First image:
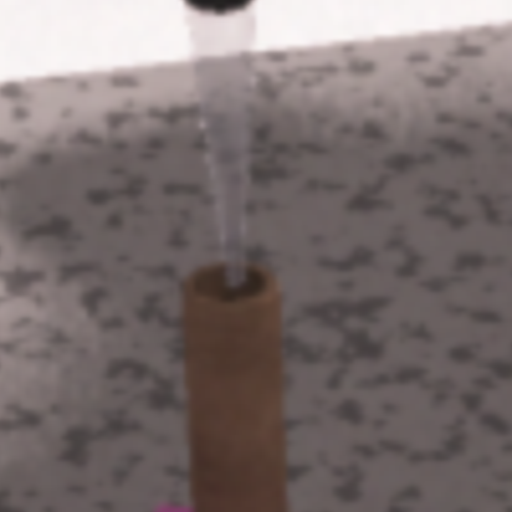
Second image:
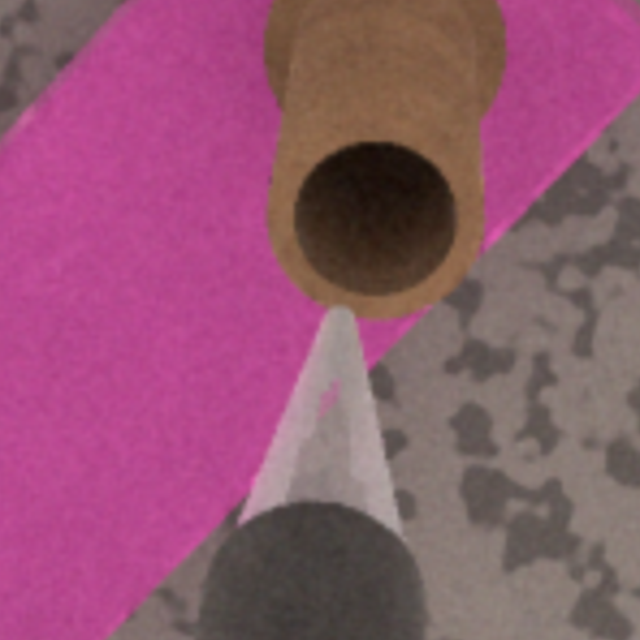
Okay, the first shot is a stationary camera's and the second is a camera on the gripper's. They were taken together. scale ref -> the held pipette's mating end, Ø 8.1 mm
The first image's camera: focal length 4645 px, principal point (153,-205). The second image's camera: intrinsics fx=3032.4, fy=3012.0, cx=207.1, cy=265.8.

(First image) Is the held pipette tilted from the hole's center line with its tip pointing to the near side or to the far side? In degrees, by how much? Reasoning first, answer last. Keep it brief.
If it were straight, the held pipette would be seen about 62° from end-on
It's seen about 62° from end-on
Its tail end leans 62 - 62 = 0°
Answer: 0°

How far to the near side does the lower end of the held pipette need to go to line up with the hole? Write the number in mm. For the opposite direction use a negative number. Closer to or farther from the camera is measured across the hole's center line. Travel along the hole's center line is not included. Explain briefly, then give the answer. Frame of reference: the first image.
The first image: tip at (234,283), hole at (230,283)
The second image: tip at (339,320), hole at (375,219)
Let g be the gap along the axis, d the offset away from the first image's camera, and s the offset to the right in the first image
s ≈ 0.5 mm
In the first image it looks -0.1 mm out along the axis: 0.88 g + 0.48 d = -0.1
In the second image it looks 5.4 mm out along the axis: 0.3 g - 0.88 d + 0.38 s = 5.4
Solving: g = 2.6 mm, d = -5.0 mm
Answer: -5.0

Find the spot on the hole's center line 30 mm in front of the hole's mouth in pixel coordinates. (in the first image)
(220,48)

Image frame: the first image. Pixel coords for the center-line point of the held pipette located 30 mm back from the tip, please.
(222,44)

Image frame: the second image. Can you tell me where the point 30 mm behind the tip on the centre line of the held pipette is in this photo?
(319,543)

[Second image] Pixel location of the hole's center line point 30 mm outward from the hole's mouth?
(363,426)

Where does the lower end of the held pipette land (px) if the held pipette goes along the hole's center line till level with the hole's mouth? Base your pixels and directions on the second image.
(341,304)

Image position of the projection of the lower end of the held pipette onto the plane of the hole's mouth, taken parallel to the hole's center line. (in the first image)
(235,304)
